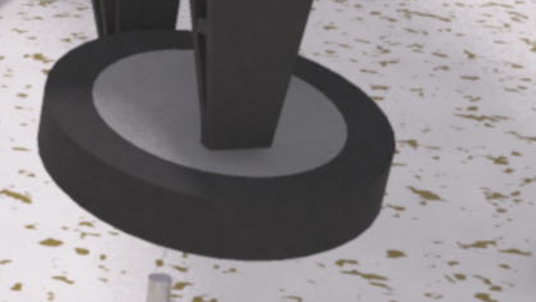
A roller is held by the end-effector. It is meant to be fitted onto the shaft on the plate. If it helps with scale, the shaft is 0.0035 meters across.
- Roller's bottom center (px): [208, 165]
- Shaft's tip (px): [160, 277]
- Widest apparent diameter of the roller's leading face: 350 px
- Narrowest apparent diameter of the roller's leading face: 172 px
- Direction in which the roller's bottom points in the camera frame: [-0.12, 0.90, 0.41]
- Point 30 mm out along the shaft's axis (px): [174, 76]
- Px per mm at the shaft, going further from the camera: 2.6
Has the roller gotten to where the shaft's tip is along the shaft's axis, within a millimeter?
No
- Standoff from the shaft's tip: 16.5 mm
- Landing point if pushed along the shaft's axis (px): [200, 273]
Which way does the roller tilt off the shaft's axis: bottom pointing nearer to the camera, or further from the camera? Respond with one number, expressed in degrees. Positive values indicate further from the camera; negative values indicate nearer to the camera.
+11
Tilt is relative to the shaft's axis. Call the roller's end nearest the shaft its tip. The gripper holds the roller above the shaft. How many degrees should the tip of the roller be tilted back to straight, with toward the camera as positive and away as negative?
+11°
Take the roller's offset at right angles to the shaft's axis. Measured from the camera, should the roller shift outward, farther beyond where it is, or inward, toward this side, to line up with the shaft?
Inward
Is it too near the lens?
No
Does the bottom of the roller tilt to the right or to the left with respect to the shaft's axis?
Left
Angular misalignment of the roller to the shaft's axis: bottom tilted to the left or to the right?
Left
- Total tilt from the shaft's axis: 12 degrees
